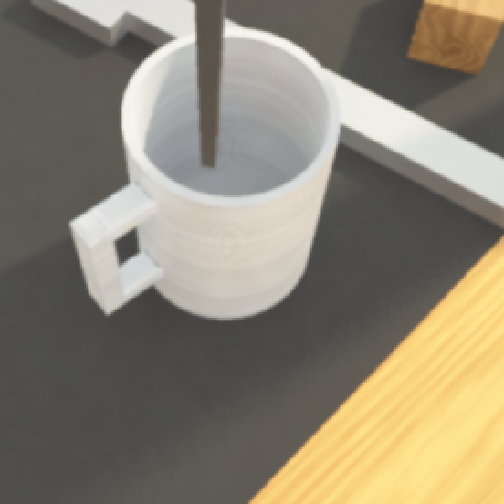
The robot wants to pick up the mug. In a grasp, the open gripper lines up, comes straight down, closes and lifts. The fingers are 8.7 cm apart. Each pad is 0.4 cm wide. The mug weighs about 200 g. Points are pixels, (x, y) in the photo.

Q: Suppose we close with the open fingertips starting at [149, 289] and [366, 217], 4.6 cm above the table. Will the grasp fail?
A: Yes
